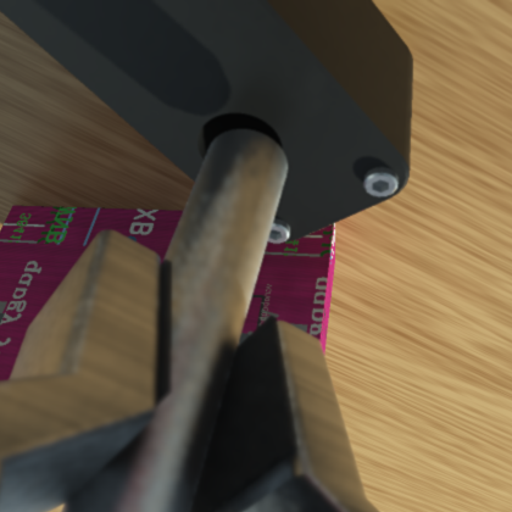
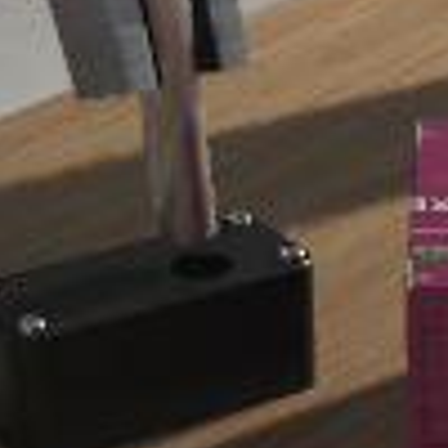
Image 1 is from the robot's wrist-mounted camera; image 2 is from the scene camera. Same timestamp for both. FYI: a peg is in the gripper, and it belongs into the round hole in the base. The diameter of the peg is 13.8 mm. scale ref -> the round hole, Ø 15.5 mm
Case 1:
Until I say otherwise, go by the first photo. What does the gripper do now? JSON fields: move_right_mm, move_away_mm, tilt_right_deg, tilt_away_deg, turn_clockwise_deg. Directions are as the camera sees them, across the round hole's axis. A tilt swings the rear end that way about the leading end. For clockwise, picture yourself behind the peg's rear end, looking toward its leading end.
{"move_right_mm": -2.0, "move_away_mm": 3.5, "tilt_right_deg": 4, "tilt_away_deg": 2, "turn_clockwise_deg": 0}

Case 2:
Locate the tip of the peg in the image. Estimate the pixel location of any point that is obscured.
[249, 156]

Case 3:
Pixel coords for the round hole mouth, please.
[239, 147]

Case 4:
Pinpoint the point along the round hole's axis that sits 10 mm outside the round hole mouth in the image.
[229, 186]

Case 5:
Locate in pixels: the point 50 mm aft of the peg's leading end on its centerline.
[162, 407]

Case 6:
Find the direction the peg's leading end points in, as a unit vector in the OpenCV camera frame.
[0.28, -0.75, 0.59]

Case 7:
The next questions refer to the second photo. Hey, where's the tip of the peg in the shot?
[188, 239]

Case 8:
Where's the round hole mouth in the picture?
[199, 265]

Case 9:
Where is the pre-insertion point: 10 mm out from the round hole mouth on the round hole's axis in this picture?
[197, 226]

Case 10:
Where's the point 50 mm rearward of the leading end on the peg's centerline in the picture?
[162, 38]

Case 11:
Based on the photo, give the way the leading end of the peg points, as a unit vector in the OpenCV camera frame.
[0.05, 0.85, 0.53]

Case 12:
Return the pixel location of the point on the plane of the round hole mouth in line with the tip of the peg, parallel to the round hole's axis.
[189, 260]

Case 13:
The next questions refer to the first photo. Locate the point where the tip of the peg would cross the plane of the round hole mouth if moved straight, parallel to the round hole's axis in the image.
[254, 135]

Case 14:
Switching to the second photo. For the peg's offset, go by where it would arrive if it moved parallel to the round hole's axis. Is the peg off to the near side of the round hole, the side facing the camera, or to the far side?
far

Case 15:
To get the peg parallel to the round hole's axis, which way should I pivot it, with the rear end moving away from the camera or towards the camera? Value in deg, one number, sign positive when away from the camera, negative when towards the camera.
+2.7

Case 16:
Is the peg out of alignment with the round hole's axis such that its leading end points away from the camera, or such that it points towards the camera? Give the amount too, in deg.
Away, 2.7°
